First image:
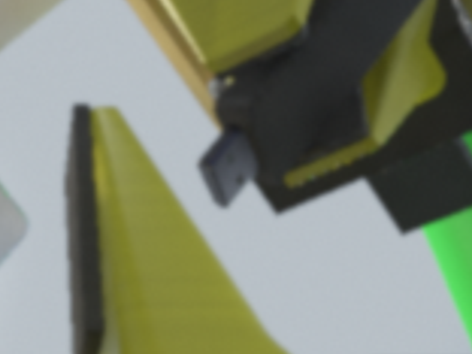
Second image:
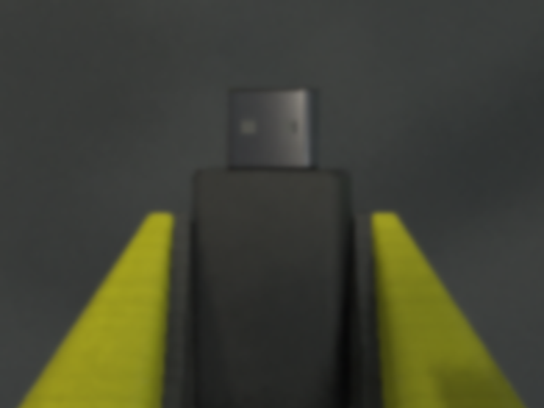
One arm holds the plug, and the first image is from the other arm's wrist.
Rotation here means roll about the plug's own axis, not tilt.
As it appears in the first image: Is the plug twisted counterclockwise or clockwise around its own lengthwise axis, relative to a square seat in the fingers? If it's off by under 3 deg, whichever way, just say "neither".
clockwise

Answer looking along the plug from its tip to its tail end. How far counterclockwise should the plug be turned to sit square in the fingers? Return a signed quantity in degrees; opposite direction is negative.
17

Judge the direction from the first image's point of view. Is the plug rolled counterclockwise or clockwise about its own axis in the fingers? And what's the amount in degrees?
clockwise, 17 deg

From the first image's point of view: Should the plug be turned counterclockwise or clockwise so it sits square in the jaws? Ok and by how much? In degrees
counterclockwise, 17 deg
